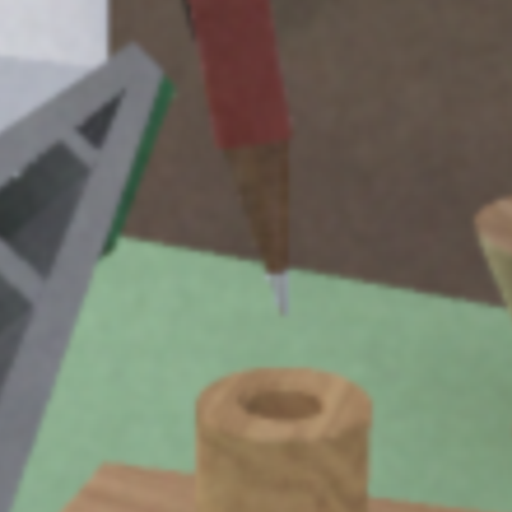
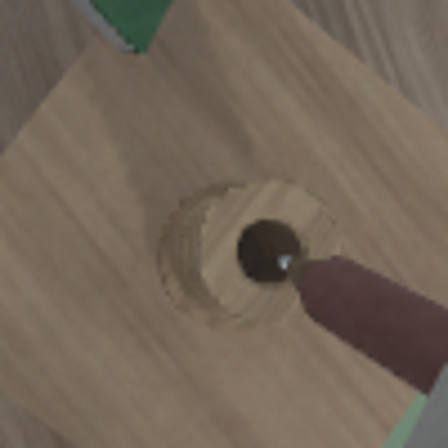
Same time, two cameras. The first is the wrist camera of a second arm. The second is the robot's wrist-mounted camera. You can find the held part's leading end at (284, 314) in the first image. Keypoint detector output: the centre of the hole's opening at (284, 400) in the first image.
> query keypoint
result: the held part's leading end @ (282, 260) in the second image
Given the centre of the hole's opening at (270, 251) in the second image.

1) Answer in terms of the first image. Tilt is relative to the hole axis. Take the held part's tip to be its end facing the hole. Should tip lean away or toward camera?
away
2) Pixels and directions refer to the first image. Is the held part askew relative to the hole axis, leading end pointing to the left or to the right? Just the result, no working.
Right
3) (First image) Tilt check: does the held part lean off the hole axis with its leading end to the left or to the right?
Right
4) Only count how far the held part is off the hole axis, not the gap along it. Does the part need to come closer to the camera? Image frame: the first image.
Yes.
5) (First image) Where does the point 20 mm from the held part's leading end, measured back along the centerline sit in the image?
(257, 160)
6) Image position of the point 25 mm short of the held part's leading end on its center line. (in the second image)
(342, 296)
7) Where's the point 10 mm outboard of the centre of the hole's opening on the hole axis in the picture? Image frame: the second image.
(283, 250)
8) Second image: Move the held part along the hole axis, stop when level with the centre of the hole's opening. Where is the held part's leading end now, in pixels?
(267, 262)
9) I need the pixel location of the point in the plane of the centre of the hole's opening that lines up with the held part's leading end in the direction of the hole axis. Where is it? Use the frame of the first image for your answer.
(283, 394)
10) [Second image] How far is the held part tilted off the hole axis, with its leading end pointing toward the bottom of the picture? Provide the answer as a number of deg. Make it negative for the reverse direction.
-12
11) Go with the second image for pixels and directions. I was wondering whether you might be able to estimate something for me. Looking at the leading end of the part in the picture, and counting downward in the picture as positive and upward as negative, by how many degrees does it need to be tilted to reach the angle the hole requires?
+12°
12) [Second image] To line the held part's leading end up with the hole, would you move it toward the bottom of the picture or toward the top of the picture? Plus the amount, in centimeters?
0.16 cm up
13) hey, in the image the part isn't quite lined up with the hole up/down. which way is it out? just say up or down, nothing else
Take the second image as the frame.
down
